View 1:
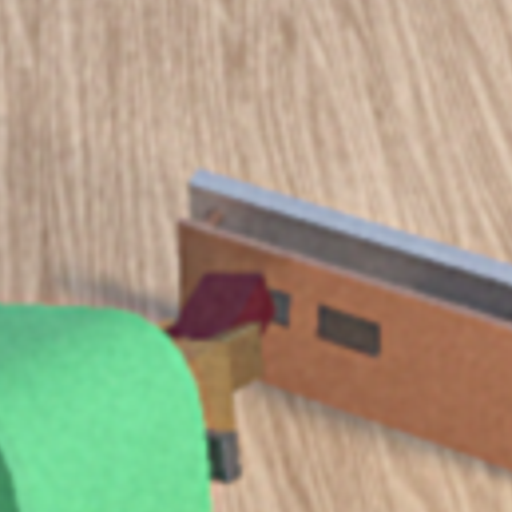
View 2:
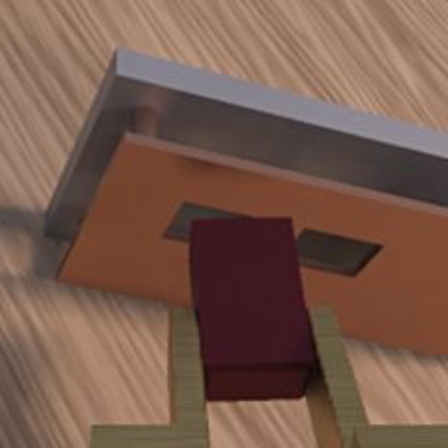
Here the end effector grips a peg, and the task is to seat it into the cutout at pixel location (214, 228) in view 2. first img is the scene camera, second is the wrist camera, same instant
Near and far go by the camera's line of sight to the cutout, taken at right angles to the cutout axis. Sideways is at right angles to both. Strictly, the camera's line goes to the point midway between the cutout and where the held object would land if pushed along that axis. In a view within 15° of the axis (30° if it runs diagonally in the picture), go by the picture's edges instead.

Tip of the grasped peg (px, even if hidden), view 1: (241, 289)
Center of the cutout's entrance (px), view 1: (259, 301)
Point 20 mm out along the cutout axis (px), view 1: (229, 351)
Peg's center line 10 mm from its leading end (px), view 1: (227, 314)
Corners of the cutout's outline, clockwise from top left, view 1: (229, 273), (290, 294), (290, 329), (229, 308)
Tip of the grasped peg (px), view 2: (238, 235)
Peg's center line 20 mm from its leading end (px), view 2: (249, 332)
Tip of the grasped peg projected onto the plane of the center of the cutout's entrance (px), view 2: (235, 191)
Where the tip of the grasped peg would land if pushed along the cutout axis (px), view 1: (256, 265)
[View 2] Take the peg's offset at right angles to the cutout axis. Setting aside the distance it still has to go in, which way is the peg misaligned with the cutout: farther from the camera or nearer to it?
Nearer
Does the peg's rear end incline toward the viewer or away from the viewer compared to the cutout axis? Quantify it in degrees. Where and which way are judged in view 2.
0.7° toward
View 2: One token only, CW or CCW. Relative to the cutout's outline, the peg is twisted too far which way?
CCW
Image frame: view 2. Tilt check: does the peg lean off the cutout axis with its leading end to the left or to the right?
Left
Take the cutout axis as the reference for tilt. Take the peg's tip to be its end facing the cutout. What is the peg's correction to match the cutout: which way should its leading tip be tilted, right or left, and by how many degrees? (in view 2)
Right, 2.0 degrees
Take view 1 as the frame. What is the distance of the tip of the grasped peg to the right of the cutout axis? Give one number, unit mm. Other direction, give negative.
-5.5
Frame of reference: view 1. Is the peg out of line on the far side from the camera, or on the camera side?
On the camera side, 10.2 mm.
